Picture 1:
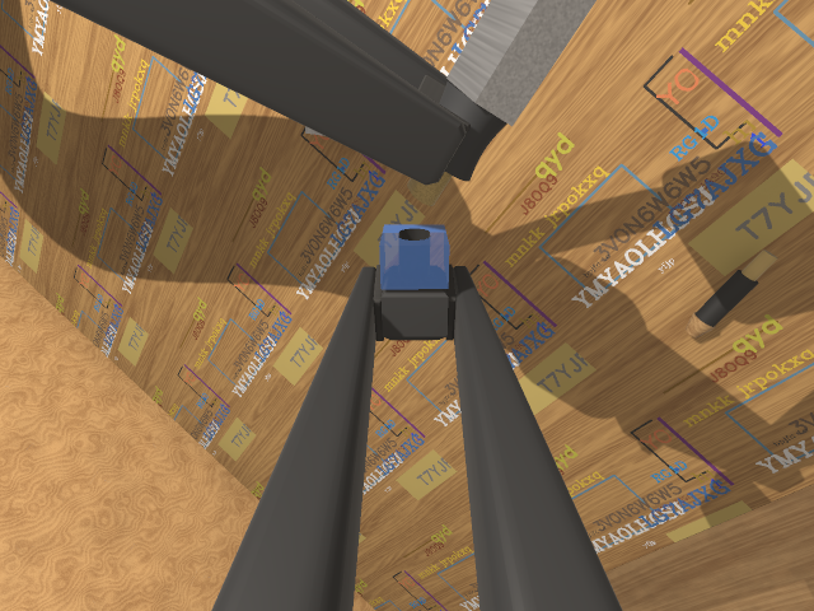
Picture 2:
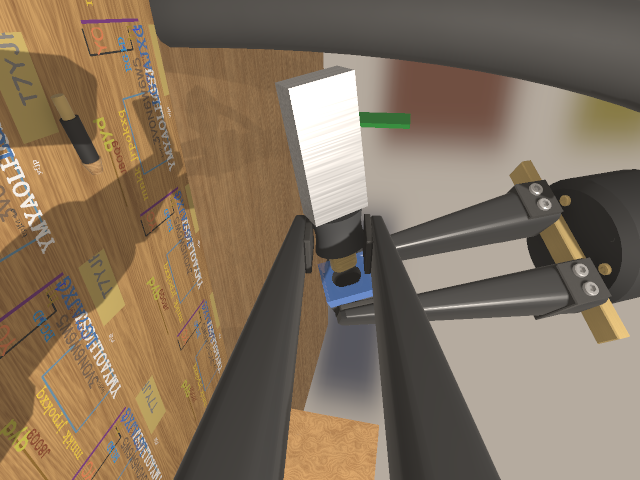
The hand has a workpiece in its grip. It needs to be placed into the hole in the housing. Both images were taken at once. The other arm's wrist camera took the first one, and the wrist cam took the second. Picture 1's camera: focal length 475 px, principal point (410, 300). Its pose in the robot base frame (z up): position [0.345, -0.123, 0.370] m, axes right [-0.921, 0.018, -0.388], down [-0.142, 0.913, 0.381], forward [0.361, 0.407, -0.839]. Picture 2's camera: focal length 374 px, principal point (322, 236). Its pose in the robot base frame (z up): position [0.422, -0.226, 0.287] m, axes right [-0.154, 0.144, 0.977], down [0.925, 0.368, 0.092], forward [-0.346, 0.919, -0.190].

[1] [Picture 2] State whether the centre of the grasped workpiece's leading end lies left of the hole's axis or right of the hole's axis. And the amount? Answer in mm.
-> Right, 1 mm

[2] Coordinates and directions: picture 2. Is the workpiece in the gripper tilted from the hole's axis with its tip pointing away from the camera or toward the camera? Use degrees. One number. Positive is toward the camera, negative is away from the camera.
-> 31

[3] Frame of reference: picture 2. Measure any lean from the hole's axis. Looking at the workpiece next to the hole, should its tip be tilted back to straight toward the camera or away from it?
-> Its tip should be tilted back away from the camera.

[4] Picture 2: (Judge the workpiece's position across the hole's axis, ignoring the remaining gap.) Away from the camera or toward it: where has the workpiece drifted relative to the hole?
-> Away from it

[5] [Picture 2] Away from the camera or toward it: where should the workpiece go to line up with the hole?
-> Toward it

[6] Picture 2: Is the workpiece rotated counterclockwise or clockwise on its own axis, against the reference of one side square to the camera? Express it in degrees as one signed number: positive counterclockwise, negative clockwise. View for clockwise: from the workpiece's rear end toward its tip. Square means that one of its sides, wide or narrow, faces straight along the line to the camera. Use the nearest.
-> 23

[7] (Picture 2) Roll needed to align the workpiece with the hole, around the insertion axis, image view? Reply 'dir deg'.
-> cw 18

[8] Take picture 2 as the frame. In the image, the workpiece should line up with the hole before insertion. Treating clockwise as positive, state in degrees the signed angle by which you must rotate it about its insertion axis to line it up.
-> +18°

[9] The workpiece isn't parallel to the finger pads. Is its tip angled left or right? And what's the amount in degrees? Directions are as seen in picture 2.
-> Right, 8 degrees

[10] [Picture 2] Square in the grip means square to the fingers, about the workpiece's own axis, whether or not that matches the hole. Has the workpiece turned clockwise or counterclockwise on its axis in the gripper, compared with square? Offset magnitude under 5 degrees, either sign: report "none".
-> Counterclockwise
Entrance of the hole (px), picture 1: (414, 234)
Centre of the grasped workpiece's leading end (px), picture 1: (419, 195)
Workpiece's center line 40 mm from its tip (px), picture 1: (529, 17)
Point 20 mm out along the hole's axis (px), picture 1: (413, 144)
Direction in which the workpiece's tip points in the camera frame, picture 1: [-0.51, 0.74, 0.44]
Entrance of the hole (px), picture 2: (346, 276)
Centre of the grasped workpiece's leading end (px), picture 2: (344, 265)
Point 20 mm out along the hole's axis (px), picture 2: (339, 259)
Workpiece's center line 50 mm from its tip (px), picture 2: (322, 126)
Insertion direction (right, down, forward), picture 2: [0.17, 0.37, 0.91]
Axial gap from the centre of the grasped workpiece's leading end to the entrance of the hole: 9 mm
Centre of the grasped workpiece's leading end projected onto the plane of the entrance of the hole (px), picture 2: (347, 272)
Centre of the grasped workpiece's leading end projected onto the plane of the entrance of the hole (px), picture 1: (419, 234)
